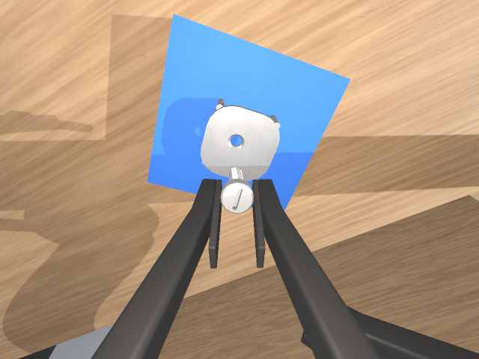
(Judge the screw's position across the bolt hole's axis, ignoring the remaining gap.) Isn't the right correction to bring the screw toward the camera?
Yes

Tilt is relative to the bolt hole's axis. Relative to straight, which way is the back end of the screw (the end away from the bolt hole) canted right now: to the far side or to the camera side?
Camera side

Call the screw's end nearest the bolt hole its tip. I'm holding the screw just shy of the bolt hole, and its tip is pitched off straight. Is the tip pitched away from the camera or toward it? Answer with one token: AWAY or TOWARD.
AWAY

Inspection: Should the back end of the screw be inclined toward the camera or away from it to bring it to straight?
The back end should be inclined 11° away from the camera.
